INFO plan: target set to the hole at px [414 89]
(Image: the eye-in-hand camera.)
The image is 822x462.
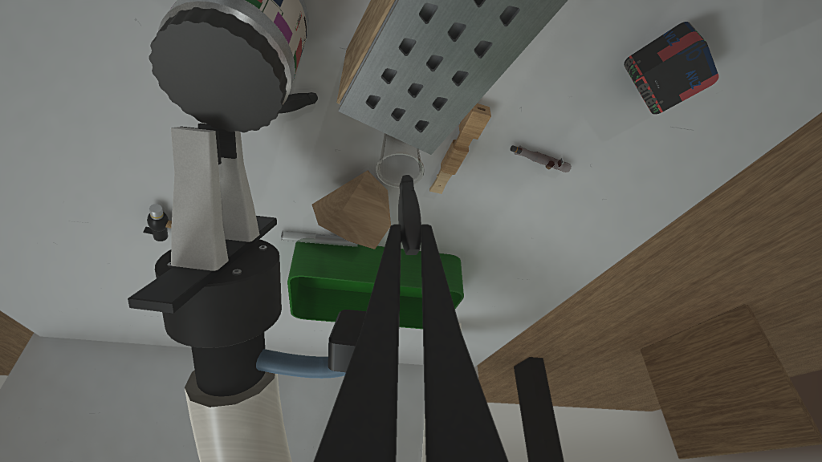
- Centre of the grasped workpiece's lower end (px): (405, 177)
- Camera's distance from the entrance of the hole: 20.5 cm
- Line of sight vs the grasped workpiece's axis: 56°
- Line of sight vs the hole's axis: 34°
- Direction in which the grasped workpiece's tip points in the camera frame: [-0.09, -0.90, 0.43]
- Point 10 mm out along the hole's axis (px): (414, 101)
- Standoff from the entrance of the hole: 55.1 mm
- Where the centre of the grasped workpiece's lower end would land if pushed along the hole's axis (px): (406, 100)
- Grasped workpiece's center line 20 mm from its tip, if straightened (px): (404, 213)
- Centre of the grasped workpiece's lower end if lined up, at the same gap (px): (415, 167)
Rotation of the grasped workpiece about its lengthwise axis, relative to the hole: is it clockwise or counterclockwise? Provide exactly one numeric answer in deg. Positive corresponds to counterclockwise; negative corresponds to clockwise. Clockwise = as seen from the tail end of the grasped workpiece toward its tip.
18
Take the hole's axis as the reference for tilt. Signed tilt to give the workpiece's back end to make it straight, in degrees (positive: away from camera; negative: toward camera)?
-10°
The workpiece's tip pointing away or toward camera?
toward
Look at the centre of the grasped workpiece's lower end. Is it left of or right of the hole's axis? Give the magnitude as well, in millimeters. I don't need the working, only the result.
4.4 mm left
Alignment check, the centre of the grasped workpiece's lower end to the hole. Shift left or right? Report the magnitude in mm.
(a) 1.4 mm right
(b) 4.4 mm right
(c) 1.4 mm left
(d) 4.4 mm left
b
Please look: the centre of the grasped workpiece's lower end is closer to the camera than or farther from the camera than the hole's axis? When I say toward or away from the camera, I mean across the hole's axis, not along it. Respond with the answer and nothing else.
Farther
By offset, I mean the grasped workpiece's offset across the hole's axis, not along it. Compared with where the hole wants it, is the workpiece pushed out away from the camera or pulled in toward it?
Pushed out
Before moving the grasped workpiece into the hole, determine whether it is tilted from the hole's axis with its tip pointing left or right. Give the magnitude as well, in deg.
5° left
